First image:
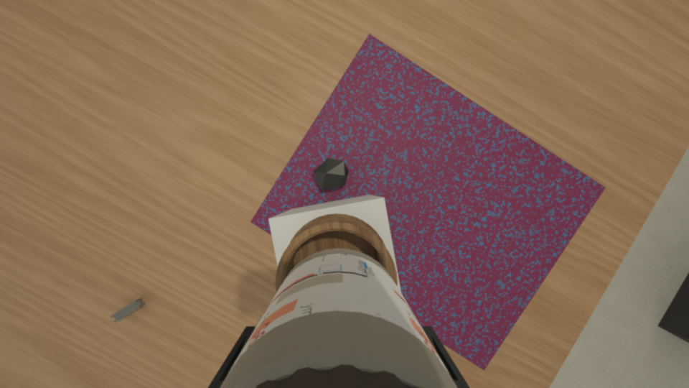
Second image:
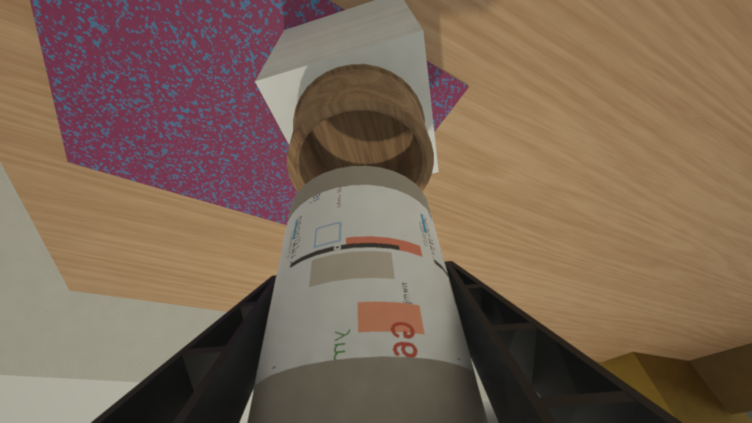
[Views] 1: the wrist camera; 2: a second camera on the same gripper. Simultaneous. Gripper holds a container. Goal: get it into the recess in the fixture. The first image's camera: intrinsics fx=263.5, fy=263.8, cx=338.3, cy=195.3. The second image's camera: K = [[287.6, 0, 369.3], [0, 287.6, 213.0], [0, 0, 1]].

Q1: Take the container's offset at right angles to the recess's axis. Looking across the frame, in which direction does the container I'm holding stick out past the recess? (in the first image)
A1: To the right.

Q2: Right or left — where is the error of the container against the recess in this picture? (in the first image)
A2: Right

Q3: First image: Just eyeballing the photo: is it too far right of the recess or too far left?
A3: It's too far right.
